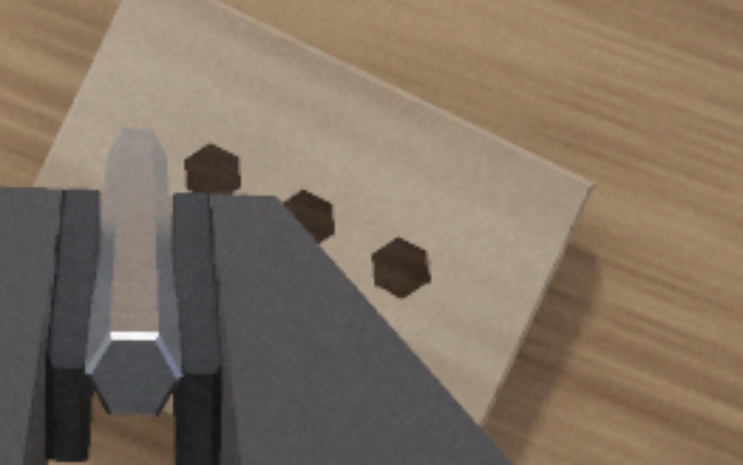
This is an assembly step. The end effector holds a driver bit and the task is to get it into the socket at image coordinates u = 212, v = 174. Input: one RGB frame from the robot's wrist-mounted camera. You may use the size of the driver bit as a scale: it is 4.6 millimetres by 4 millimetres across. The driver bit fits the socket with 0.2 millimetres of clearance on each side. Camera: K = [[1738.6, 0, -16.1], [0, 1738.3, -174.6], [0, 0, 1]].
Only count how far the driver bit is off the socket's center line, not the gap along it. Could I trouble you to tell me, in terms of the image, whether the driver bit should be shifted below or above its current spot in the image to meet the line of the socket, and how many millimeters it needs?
Below, 1.9 mm

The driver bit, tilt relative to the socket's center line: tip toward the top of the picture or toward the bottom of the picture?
Up

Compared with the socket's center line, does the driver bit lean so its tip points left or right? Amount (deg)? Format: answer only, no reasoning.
3° left

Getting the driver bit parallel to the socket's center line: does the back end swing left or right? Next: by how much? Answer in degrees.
3° left
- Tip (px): (137, 153)
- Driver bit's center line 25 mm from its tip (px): (135, 225)
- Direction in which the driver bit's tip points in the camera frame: [0.09, 0.00, 1.00]

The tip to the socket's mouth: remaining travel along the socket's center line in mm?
Hard to tell from nearly end-on: roughly 1 to 16 mm. A look from the side would help.
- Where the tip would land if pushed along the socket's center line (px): (141, 150)
